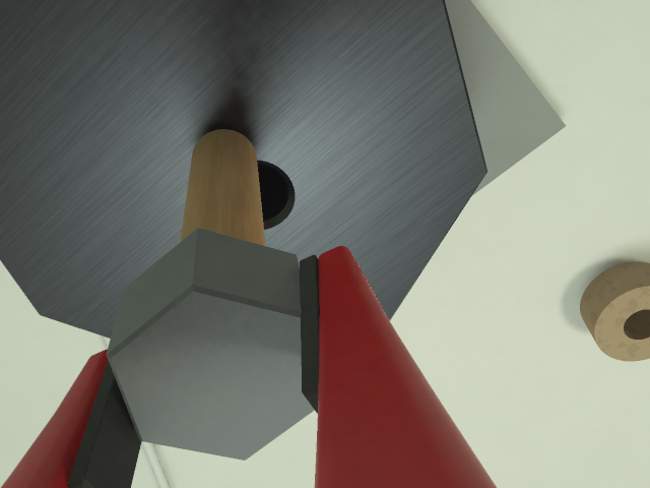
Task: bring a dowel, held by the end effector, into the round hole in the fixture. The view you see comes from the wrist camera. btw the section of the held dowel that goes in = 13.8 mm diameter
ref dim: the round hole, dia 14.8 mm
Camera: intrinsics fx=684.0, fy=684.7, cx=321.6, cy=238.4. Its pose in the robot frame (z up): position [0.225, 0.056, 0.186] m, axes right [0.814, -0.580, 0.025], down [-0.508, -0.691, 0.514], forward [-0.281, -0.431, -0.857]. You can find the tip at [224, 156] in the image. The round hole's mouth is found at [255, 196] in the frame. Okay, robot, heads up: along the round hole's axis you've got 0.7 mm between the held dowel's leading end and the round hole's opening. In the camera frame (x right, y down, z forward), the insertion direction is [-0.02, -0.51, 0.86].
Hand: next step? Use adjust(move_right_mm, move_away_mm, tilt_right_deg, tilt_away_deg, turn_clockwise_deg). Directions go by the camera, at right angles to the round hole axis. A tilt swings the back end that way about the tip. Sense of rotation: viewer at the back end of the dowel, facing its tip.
adjust(8.1, 8.4, -5, 5, 0)

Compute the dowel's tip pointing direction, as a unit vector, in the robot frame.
[-0.11, 0.00, -0.99]

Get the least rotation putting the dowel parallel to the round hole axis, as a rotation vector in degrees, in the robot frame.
[0, -7, 0]

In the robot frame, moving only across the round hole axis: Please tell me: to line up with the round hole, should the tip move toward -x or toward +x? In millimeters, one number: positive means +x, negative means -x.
-0.8

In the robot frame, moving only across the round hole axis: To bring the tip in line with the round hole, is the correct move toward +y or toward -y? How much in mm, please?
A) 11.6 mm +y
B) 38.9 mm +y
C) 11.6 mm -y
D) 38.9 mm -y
C
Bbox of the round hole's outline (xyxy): [222, 166, 288, 224]
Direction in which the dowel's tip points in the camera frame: [-0.12, -0.46, 0.88]
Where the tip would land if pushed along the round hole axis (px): [224, 155]
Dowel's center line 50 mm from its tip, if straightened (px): [192, 291]
